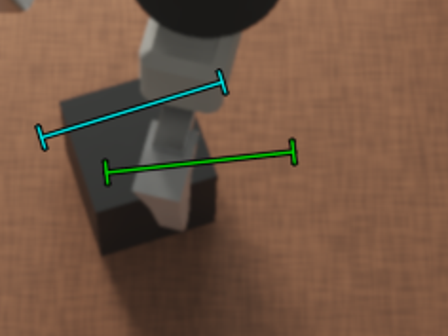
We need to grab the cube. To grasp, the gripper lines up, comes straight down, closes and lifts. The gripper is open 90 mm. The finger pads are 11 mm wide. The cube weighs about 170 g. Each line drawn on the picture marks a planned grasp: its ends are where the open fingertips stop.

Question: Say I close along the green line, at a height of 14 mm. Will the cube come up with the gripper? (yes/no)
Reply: no
